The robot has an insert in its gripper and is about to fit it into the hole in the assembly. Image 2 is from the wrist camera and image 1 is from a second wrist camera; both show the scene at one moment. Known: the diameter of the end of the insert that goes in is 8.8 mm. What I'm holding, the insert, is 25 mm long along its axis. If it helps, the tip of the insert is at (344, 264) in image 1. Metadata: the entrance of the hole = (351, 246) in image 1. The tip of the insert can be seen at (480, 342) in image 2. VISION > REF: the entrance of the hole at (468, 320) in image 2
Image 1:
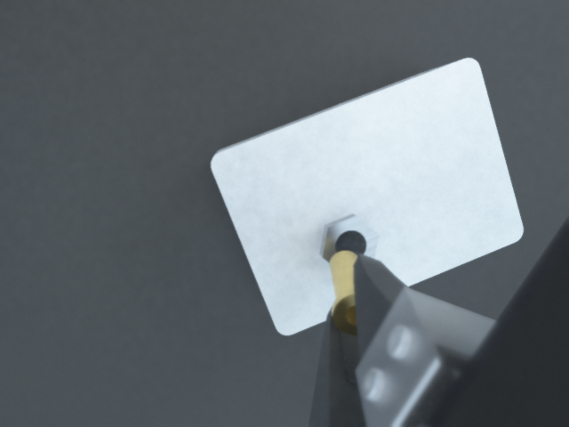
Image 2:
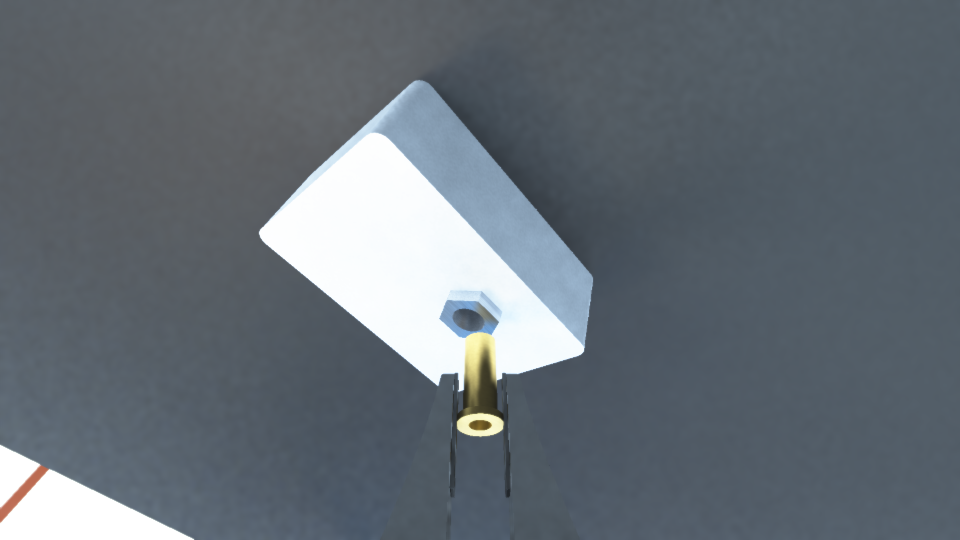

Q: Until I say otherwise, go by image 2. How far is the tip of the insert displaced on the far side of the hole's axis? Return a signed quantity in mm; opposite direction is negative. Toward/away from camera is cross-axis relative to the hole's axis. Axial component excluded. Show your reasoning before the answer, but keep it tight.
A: Image 2: leading end at (480, 342), hole at (468, 320)
Image 1: leading end at (344, 264), hole at (351, 246)
Let g be the gap along the axis, d the offset away from image 2's camera, and s the offset to the right in image 2
s ≈ 5.1 mm
In image 2 it looks 4.6 mm out along the axis: 0.78 g + 0.63 d - 0.01 s = 4.6
In image 1 it looks 2.1 mm out along the axis: 0.35 g - 0.93 d + 0.12 s = 2.1
Solving: g = 5.6 mm, d = 0.5 mm
Final answer: +0.5

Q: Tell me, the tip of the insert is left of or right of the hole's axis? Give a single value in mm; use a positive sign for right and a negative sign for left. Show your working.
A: Leading end at (480, 342), hole at (468, 320)
Gap along the axis ≈ 5.5 mm
Pushed straight in, it lands at (484, 327)
Its miss has a component of 17.8 px right
Scale that way ≈ 3.47 px/mm
Offset = 17.8 / 3.47 = 5.1 mm
Final answer: +5.1

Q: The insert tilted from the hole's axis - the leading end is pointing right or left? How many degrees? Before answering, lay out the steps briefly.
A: Leading end at (480, 342)
20 mm back along its center line: (480, 406)
If it were straight, that would be at (460, 402)
The difference has a component of 19.9 px right
At about 3.97 px/mm, that's 19.9 / 3.97 = 5.0 mm
Its tail end leans asin(5.0 / 20) = 14° that way, so its leading end points left
Final answer: Left, 14 degrees

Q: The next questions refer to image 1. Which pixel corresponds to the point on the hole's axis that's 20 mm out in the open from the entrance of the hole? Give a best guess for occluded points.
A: (372, 264)

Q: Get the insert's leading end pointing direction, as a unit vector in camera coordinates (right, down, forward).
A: [0.00, -0.37, 0.93]

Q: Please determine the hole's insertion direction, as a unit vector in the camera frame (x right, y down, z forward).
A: [-0.13, -0.16, 0.98]

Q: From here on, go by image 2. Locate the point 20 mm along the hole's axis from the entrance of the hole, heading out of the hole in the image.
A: (448, 377)

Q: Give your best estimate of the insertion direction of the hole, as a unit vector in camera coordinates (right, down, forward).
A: [0.25, -0.68, 0.69]

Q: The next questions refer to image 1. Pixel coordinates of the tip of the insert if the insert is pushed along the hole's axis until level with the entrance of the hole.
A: (339, 259)

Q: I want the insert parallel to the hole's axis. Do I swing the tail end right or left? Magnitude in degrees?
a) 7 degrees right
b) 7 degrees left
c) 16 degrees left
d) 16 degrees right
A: a

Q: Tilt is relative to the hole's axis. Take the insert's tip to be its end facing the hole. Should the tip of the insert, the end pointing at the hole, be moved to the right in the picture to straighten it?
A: No
